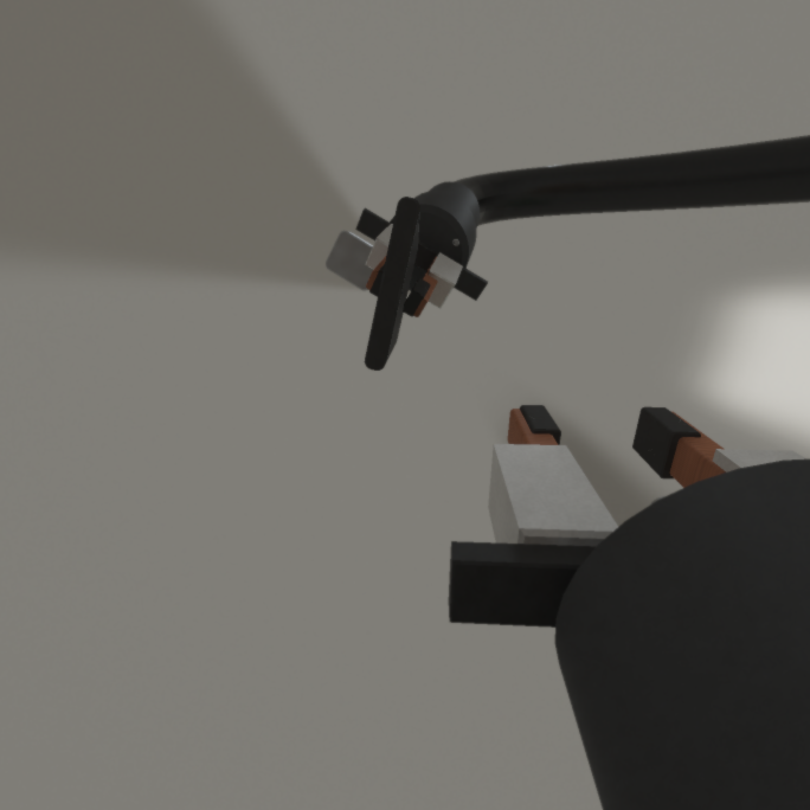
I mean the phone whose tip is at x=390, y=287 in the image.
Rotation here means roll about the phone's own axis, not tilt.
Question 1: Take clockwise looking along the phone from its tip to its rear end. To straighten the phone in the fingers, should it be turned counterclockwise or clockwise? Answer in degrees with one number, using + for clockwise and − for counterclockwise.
17
